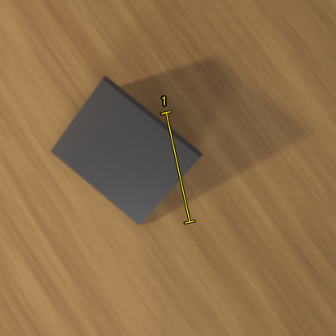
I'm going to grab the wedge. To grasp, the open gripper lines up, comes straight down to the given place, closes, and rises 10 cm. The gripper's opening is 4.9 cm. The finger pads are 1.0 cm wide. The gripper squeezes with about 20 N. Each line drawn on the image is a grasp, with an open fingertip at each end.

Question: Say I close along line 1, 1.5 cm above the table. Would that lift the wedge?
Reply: No
